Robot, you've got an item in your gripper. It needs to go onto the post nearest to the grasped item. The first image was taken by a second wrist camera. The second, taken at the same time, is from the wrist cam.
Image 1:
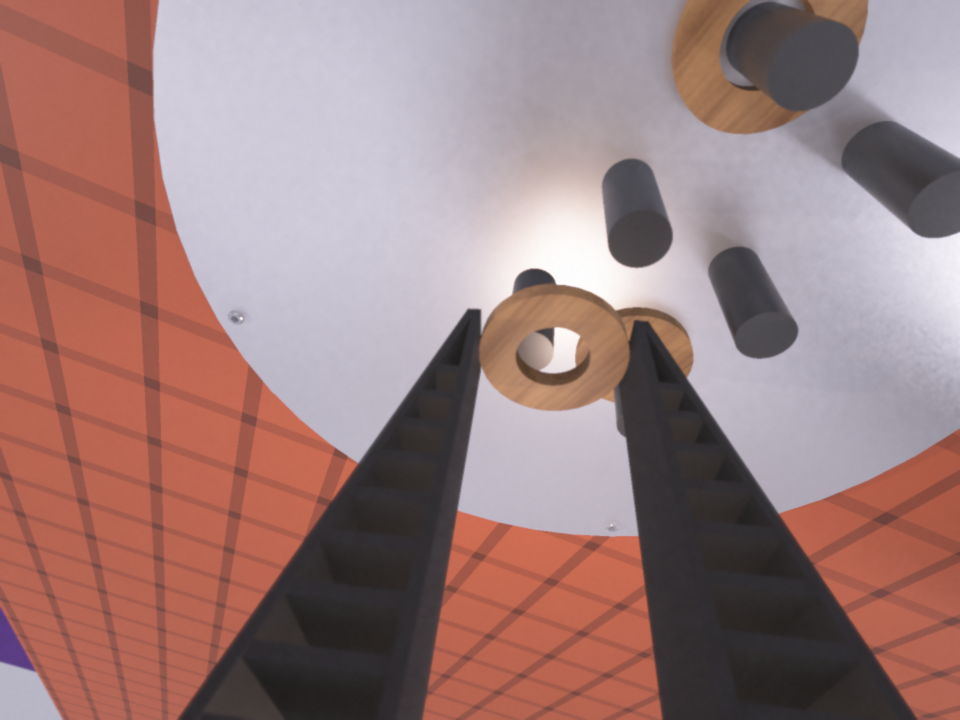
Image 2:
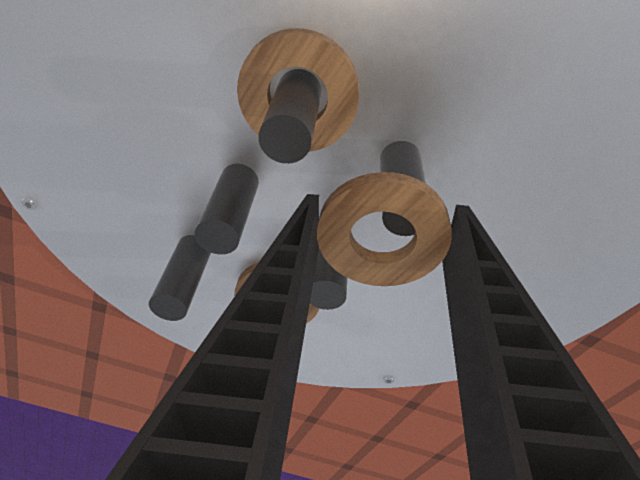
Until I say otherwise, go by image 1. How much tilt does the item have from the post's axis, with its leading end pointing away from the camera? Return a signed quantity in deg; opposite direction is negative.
0
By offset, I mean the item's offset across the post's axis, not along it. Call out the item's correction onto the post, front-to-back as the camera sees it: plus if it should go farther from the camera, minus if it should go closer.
+3.0 mm
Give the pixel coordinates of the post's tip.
[527, 352]
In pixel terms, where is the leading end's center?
[552, 345]
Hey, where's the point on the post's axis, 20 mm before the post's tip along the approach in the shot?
[520, 414]
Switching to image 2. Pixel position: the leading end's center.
[383, 227]
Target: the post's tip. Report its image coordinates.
[406, 217]
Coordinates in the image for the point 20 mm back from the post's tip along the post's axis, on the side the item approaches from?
[412, 273]
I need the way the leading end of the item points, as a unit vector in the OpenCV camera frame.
[0.11, -0.63, 0.77]
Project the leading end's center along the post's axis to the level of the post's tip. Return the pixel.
[382, 225]
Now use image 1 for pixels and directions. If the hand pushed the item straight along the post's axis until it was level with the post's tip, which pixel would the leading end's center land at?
[552, 343]
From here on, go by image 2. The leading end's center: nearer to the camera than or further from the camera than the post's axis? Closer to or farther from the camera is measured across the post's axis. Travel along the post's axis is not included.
Further
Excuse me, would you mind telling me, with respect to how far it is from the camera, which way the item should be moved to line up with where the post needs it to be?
Nearer the camera
